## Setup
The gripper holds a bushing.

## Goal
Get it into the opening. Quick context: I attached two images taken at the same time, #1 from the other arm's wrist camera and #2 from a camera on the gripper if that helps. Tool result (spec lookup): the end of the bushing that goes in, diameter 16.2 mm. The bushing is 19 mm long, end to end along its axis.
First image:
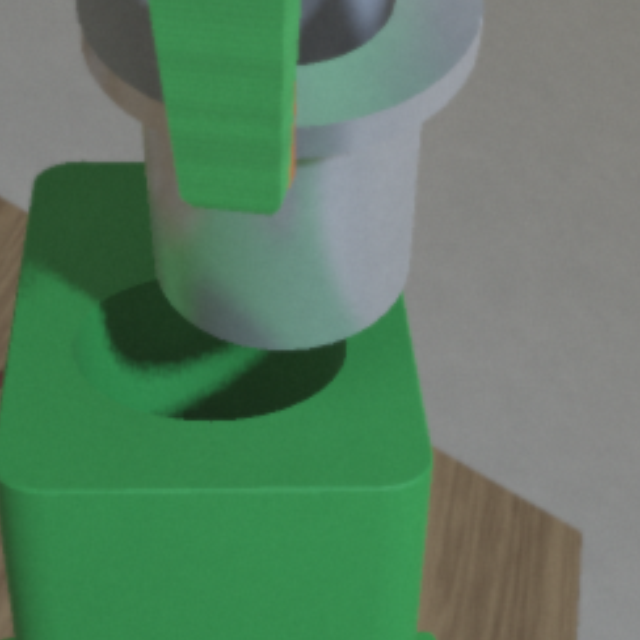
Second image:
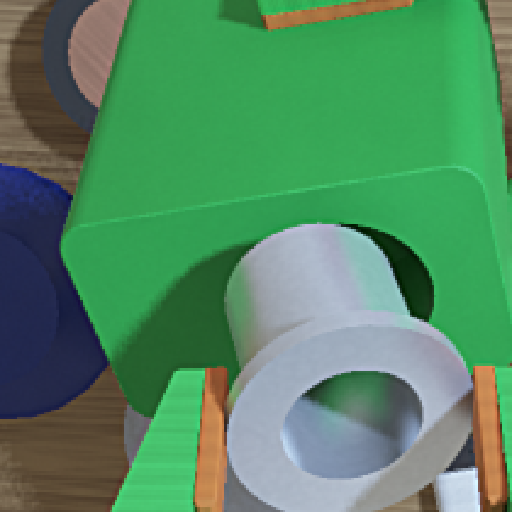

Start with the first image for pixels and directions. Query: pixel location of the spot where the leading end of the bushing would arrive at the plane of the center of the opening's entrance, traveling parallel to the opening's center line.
(281,325)
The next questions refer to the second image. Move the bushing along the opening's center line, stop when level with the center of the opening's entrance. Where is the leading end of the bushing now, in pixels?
(312,262)
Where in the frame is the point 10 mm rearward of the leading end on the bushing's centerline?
(331,361)
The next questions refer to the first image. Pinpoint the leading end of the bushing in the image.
(282,256)
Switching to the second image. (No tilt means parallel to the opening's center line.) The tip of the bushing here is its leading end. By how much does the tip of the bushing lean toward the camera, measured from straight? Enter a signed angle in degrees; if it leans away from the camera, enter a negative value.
-3°
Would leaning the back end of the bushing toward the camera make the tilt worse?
Yes
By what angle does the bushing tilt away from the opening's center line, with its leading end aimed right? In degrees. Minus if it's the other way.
-14
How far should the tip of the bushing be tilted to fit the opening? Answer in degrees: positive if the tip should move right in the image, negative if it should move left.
+14°
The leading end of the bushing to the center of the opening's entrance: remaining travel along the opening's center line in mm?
5.0 mm
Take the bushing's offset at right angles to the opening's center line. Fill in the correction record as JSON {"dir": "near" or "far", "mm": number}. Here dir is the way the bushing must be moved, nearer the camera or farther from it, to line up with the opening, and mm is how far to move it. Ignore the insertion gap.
{"dir": "far", "mm": 3.8}
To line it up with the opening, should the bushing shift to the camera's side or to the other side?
the other side
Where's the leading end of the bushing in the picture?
(309,295)
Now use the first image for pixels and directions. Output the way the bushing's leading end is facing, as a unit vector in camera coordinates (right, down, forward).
[-0.02, 0.53, 0.85]
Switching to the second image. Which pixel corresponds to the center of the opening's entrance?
(345,296)
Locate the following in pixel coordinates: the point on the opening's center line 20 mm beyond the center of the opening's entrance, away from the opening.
(336,436)
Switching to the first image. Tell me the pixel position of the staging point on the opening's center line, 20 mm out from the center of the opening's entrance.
(204,34)
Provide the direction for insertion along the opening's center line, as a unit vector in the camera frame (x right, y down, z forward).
[-0.03, 0.73, 0.69]
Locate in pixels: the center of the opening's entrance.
(210,343)
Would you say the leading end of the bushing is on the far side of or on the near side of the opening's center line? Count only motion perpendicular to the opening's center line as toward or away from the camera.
far side
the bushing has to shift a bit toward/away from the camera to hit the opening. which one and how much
toward, 2.3 mm
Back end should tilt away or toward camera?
away
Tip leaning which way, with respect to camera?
Away from the camera.
